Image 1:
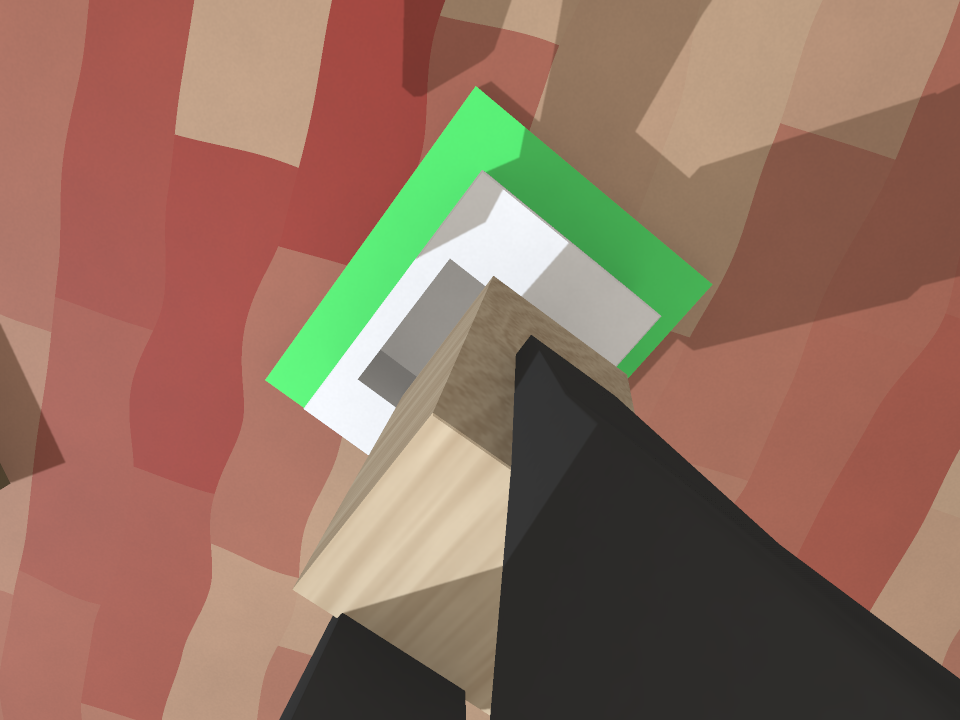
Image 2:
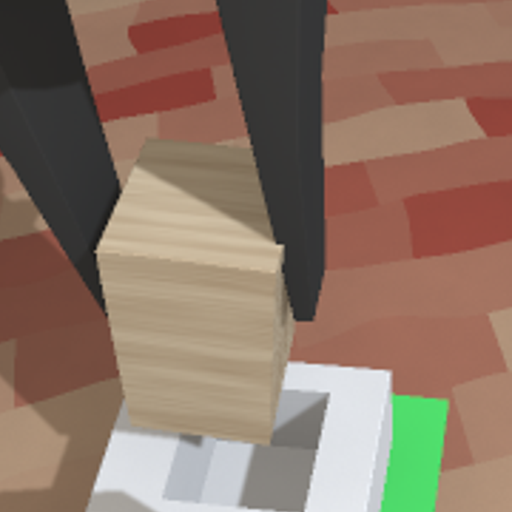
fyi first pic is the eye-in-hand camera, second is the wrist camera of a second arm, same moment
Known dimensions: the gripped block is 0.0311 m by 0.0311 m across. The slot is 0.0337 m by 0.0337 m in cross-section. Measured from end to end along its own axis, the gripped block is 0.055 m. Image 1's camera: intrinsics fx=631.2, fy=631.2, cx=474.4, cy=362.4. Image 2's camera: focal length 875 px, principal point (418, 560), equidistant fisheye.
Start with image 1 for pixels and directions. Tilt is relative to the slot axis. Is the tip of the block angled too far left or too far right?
Too far right

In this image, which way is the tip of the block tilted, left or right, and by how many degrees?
Right, 5 degrees

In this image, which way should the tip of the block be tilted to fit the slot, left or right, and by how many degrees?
Left, 5 degrees

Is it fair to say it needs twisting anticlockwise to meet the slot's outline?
No

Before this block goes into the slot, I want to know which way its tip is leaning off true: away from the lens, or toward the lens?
Toward the lens

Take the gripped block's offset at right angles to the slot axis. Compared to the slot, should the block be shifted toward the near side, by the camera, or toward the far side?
Toward the far side, 1.8 mm.

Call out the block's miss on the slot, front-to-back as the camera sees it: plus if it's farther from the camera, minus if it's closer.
-1.8 mm

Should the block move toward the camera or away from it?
away

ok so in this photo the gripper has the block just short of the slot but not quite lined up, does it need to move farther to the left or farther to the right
farther to the left

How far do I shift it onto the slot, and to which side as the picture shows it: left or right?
9.8 mm to the left
